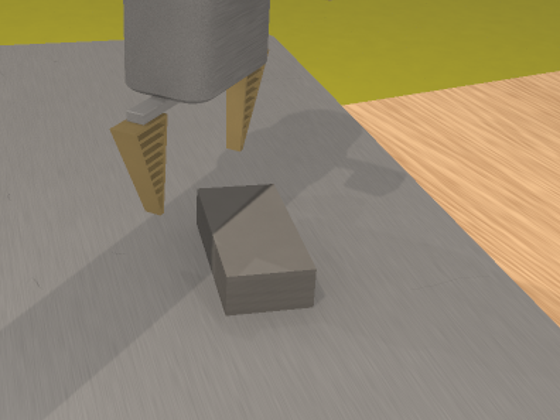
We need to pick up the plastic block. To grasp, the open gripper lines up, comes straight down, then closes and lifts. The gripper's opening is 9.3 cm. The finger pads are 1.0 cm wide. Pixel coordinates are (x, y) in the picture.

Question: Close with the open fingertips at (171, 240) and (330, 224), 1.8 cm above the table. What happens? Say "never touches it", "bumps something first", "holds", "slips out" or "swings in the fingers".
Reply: holds
